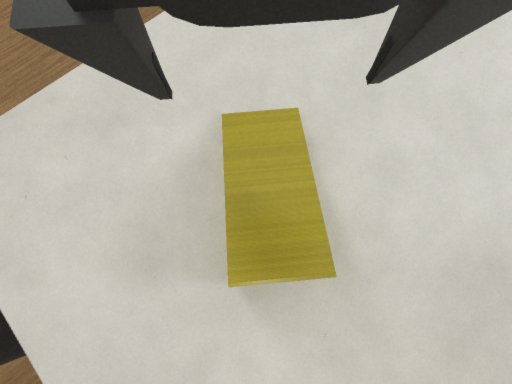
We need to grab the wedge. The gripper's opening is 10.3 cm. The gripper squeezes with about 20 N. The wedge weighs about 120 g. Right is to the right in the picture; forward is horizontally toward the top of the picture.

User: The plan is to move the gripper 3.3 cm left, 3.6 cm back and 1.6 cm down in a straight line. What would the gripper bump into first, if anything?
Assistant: Nothing
